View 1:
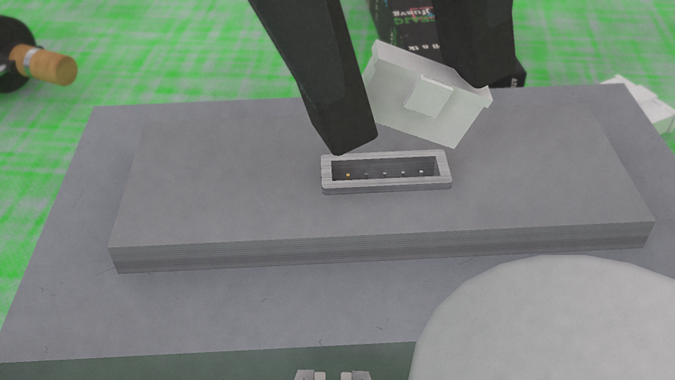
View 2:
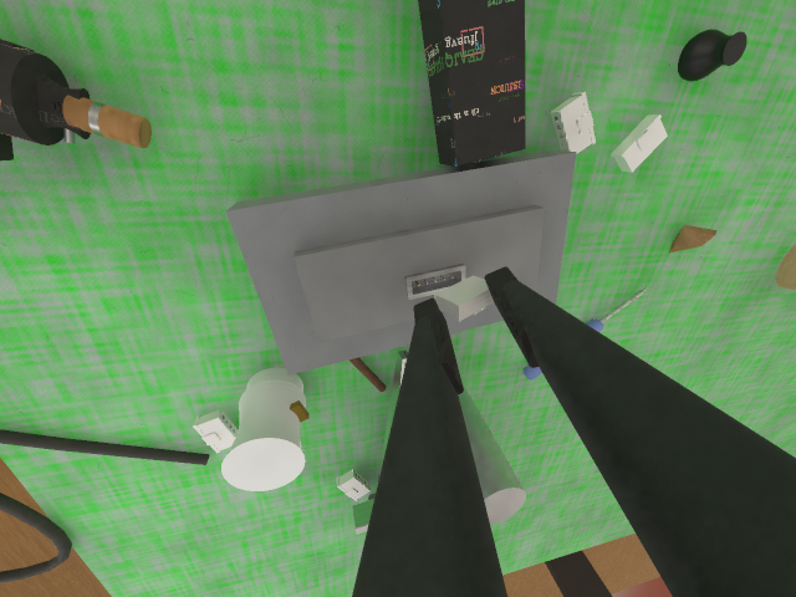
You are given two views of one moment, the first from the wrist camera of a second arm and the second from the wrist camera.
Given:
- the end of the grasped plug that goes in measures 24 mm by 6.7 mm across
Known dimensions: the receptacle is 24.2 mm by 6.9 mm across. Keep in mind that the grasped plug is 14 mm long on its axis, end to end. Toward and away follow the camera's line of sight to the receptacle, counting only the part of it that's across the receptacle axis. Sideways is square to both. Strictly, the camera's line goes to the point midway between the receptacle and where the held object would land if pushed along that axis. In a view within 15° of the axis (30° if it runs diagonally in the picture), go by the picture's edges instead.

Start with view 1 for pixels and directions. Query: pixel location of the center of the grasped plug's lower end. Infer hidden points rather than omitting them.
(402, 123)

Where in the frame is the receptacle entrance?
(384, 168)

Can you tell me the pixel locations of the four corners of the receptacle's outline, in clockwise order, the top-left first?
(330, 160), (435, 155), (440, 175), (332, 180)

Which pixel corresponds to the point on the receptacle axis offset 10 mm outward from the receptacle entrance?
(386, 133)

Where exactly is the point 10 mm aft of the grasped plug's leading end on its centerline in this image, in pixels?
(424, 86)

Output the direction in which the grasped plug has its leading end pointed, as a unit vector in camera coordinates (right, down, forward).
[-0.39, 0.68, 0.62]

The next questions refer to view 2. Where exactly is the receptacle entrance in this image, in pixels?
(437, 282)

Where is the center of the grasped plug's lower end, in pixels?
(454, 291)

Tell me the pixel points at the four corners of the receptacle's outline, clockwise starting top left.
(411, 281), (461, 270), (461, 283), (412, 294)

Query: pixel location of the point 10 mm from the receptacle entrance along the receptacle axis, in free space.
(444, 291)

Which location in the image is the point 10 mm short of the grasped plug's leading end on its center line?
(472, 298)

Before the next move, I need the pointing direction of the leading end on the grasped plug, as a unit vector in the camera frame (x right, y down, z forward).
[-0.61, -0.32, 0.72]

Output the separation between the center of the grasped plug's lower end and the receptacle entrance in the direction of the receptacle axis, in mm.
12

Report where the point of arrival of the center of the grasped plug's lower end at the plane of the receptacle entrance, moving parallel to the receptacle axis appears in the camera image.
(443, 280)

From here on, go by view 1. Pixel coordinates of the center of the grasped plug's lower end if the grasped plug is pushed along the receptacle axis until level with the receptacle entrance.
(399, 166)

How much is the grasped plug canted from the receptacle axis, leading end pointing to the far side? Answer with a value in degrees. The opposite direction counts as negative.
-3.1

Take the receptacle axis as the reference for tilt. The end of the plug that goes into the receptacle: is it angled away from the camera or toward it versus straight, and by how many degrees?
Toward the camera, 3.1°

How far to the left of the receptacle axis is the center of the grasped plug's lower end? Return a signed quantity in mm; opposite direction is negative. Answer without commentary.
-3

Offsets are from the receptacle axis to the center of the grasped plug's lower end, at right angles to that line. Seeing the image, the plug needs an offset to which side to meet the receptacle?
The left

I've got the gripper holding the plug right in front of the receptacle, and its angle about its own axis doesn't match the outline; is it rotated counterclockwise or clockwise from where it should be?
It's rotated 1.7° clockwise from where it should be.

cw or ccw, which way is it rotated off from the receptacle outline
cw

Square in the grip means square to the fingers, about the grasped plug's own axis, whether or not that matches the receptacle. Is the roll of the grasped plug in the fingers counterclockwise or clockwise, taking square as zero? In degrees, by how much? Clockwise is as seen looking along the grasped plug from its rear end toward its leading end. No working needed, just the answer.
25.9 deg clockwise

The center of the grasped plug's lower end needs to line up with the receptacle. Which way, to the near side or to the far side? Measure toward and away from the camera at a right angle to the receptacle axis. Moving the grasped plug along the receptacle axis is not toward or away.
near side

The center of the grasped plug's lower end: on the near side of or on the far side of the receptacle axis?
far side

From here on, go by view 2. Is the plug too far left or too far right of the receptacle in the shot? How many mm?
Right, 3 mm

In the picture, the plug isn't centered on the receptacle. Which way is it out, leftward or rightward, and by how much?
Rightward, 3 mm
